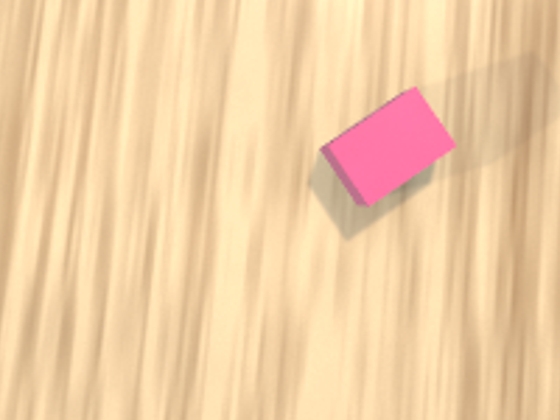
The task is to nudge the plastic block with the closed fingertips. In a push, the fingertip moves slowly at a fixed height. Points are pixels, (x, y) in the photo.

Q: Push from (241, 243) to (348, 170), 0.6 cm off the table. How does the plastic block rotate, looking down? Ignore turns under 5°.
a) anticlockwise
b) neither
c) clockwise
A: b
